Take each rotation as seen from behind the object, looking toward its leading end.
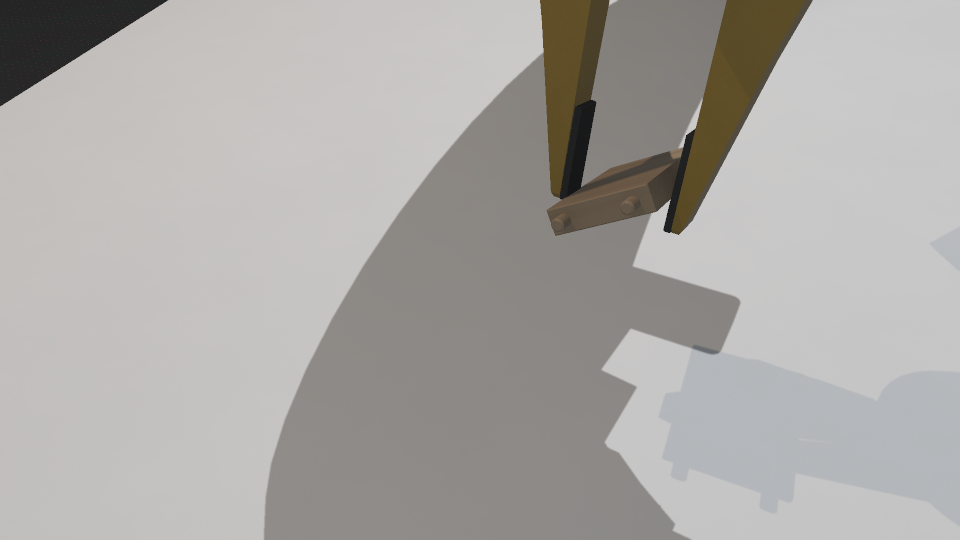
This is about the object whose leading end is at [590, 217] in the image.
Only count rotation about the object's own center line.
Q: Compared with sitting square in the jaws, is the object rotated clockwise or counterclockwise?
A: clockwise

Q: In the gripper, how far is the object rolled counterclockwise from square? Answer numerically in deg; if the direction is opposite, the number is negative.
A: -31
